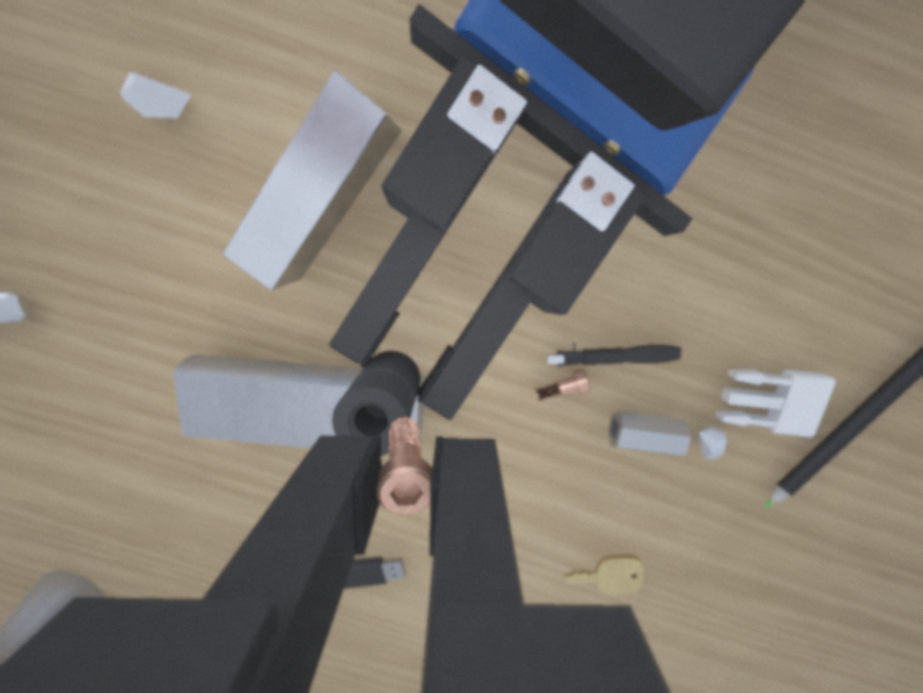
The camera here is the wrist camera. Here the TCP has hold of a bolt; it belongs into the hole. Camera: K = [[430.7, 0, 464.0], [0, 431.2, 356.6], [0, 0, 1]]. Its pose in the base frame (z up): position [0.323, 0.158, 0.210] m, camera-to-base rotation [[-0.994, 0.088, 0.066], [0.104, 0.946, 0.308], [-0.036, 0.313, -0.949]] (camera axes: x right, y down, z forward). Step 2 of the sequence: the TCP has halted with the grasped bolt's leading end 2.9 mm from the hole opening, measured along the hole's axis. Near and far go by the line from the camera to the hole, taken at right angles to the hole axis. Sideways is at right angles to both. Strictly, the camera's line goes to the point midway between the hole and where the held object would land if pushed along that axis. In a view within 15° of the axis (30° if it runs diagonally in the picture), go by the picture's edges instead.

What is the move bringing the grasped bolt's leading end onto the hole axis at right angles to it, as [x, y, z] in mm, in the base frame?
[9.7, -1.6, 0.4]
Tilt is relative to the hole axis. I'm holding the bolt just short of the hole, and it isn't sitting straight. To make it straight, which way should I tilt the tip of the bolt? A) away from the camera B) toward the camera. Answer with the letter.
A
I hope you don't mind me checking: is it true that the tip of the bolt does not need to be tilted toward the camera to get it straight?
Yes
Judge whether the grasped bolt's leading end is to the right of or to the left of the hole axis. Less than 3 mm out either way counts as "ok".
Right
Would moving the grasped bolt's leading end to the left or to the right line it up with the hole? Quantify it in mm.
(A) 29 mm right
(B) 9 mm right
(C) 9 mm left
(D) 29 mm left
C
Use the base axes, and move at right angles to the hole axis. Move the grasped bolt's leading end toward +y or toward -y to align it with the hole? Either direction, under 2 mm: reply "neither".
neither
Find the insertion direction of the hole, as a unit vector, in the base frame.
[0.05, 0.05, -1.00]
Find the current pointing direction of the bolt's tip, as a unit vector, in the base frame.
[0.17, -0.07, -0.98]
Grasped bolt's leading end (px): (404, 429)
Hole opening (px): (369, 423)
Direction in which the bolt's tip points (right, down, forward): [-0.14, -0.36, 0.92]
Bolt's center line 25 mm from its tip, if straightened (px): (389, 479)
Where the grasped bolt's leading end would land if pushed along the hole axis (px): (405, 424)
